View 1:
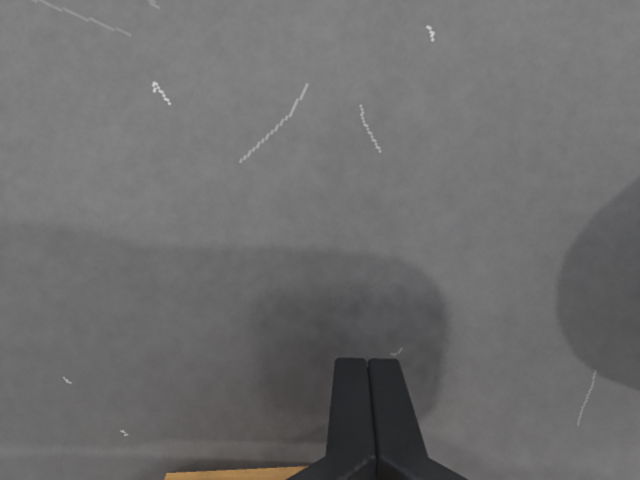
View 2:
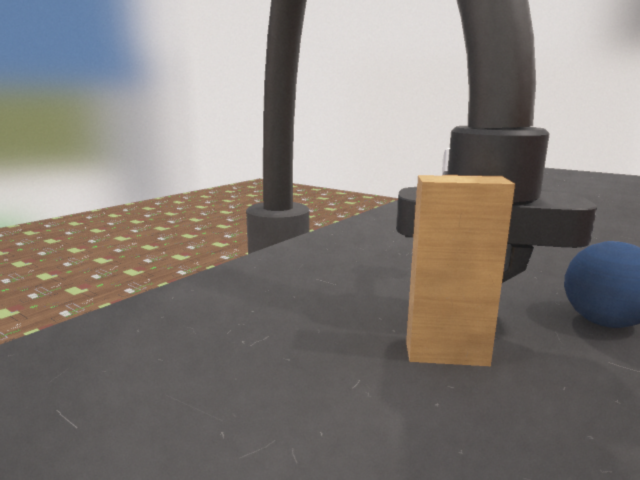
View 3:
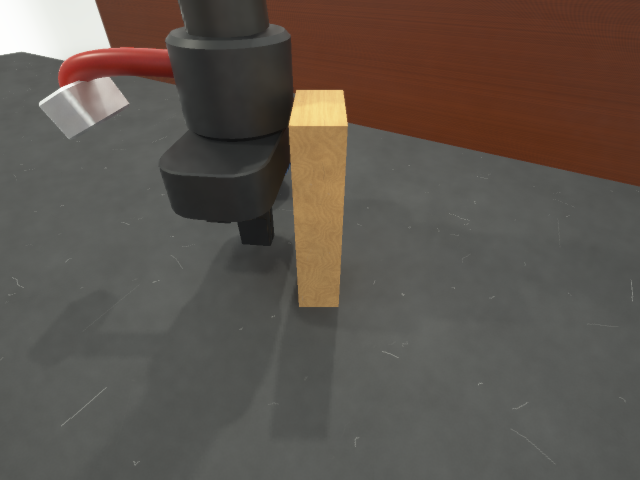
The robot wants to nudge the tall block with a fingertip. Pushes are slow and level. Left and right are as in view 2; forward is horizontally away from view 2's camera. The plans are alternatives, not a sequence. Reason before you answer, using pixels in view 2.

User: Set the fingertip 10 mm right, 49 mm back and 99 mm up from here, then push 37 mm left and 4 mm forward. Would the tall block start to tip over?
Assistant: Center of mass: [454, 271]
Path: [536, 199] to [473, 198]
The push is 110 mm up, and the edge of the base is 27 mm past the center of mass.
Tipping takes table friction over about 0.2, and most tables have more.
Answer: Yes

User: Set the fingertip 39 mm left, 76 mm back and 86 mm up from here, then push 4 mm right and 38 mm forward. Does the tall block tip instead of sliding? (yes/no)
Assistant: Center of mass: [454, 271]
Path: [469, 233] to [456, 216]
The push is 97 mm up, and the edge of the base is 13 mm past the center of mass.
Tipping takes table friction over about 0.1, and most tables have more.
Answer: yes
